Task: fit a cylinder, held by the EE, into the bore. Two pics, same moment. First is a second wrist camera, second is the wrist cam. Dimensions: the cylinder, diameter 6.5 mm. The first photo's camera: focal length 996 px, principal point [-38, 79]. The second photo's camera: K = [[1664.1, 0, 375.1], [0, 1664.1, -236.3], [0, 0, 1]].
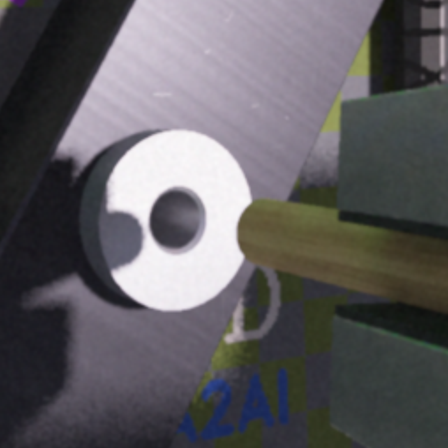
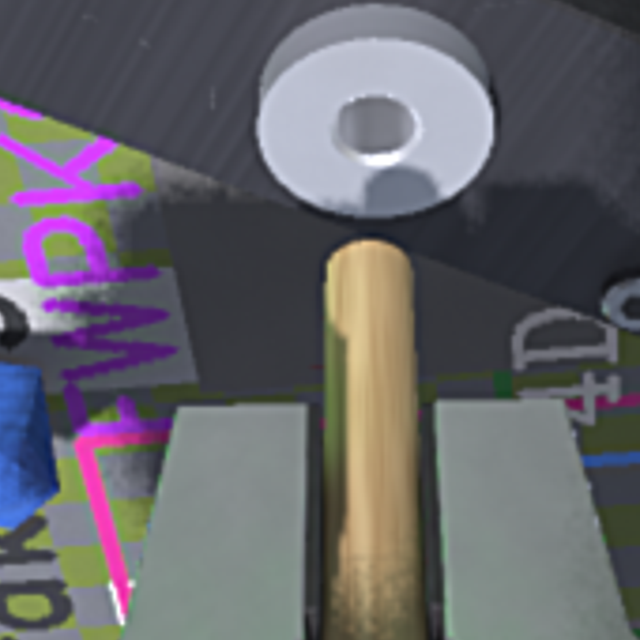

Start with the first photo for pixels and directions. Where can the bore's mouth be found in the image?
[177, 220]
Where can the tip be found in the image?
[257, 230]
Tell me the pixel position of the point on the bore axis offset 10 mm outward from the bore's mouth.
[232, 232]
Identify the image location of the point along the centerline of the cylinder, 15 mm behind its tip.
[371, 254]
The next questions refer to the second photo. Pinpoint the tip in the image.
[368, 264]
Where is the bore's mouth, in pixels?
[376, 130]
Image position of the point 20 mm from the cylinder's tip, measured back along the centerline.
[372, 491]
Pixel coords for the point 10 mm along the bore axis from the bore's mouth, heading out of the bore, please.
[378, 217]
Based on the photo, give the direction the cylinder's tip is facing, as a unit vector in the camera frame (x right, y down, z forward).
[-0.02, -0.50, 0.87]
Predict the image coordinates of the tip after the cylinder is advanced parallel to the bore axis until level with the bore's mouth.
[366, 134]
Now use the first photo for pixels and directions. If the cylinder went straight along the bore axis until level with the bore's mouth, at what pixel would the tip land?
[175, 213]
